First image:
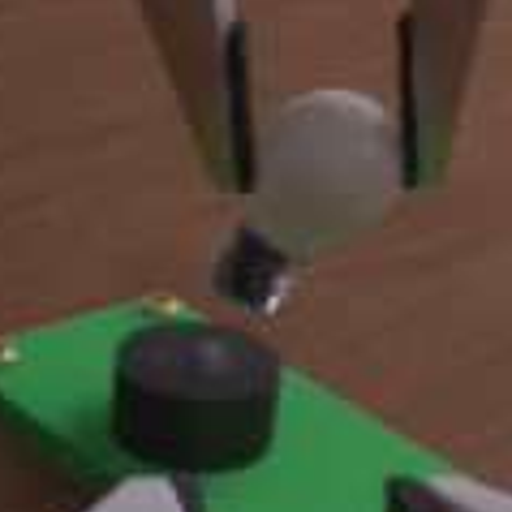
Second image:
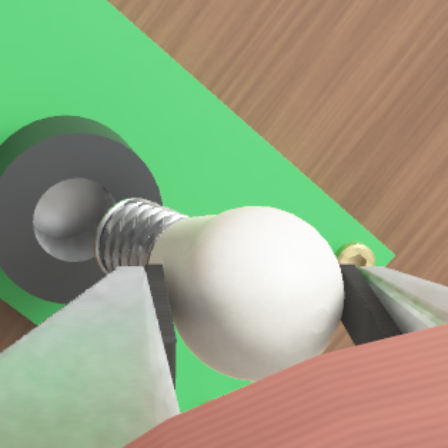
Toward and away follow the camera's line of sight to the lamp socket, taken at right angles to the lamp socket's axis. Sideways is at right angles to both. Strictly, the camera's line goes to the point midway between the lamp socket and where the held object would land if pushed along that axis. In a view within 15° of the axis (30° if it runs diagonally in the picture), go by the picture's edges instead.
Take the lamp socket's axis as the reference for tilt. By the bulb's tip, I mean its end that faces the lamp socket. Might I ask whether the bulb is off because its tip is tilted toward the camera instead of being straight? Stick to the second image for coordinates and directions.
Yes

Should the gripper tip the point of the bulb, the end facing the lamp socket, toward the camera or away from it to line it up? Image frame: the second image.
Away from it

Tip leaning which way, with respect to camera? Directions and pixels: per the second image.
Toward the camera.

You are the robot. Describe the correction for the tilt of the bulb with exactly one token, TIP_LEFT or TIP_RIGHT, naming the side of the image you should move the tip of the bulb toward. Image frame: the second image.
TIP_RIGHT

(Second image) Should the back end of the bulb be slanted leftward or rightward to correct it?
It should be slanted leftward.

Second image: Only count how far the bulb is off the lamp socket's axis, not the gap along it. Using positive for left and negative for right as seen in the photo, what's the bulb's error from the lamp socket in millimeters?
-4.8 mm

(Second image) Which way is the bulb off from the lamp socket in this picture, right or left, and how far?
Right, 4.8 mm

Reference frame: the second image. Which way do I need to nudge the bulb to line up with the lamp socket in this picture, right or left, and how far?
Left, 4.8 mm
